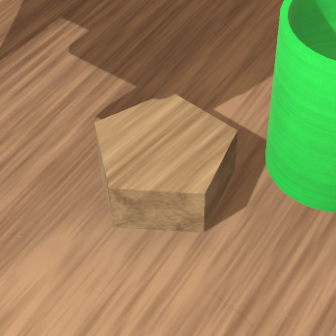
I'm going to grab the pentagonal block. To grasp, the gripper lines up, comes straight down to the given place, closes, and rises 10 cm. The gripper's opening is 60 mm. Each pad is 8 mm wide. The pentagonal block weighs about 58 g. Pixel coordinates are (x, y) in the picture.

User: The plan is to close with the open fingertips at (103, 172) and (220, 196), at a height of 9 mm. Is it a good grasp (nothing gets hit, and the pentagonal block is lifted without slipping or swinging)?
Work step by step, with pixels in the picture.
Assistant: Way in: a finger hits the pentagonal block at (102, 140).
Answer: No.
